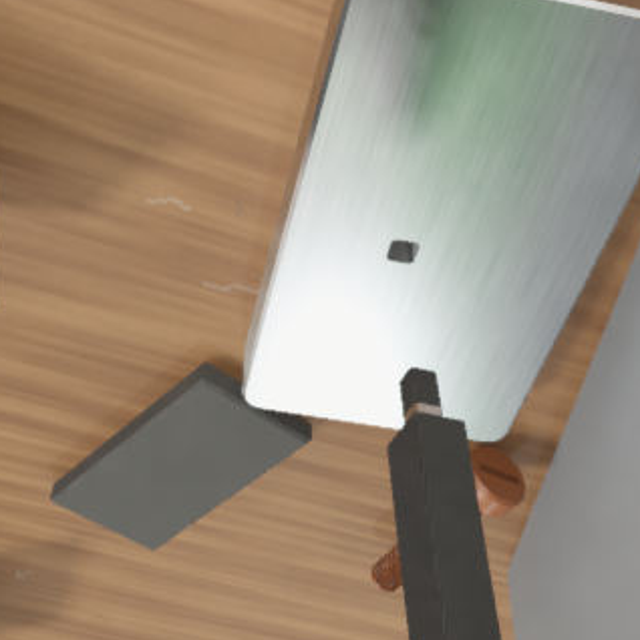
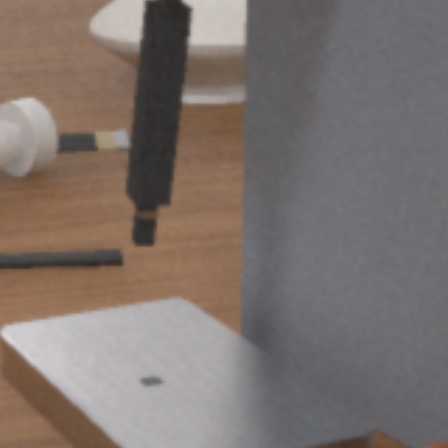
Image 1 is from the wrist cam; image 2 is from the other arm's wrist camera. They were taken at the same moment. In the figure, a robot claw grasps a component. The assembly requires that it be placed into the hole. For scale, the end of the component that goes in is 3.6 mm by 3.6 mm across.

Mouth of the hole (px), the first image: (402, 251)
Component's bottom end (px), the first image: (417, 377)
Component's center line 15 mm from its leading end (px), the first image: (433, 490)
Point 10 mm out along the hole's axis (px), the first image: (405, 305)
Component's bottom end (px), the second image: (142, 242)
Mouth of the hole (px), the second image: (151, 381)
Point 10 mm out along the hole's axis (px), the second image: (150, 328)
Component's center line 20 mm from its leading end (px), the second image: (154, 130)
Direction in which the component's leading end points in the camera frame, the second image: [-0.08, 0.90, 0.43]
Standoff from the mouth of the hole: 24.9 mm
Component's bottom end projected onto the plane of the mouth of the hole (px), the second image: (144, 375)
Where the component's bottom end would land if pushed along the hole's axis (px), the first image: (408, 234)
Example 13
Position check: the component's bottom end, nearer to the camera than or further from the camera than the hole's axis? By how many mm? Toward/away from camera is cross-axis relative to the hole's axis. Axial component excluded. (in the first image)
Nearer, 2.9 mm
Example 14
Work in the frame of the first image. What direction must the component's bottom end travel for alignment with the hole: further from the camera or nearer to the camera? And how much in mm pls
Further, 2.9 mm
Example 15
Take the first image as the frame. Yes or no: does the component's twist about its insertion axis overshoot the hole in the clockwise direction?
Yes
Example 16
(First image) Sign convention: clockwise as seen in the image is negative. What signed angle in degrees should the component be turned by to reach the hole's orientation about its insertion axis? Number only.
9.6
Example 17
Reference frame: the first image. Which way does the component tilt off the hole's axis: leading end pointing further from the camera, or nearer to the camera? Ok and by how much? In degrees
Nearer, 5.6 degrees
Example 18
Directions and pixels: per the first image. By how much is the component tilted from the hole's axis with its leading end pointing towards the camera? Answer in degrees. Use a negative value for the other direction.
5.6
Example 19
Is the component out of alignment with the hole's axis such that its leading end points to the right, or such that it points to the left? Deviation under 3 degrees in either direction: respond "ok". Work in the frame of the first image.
Left
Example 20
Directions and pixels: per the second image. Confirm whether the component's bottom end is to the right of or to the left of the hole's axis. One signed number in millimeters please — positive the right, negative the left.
-1.3
